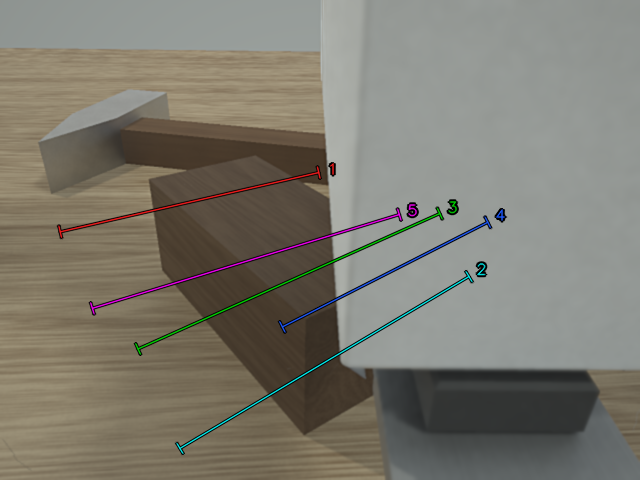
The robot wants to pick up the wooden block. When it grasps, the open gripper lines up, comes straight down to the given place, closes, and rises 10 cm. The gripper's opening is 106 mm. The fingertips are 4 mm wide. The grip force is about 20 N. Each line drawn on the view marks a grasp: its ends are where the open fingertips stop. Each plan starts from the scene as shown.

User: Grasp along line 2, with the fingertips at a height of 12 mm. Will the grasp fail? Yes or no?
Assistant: No

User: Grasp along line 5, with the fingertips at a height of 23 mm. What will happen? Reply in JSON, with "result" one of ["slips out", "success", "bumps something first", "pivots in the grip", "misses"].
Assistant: {"result": "success"}

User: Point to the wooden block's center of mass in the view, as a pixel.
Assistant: (274, 266)

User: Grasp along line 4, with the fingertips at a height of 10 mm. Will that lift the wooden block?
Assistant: No.

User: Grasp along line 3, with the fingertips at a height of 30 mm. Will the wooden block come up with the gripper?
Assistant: Yes.
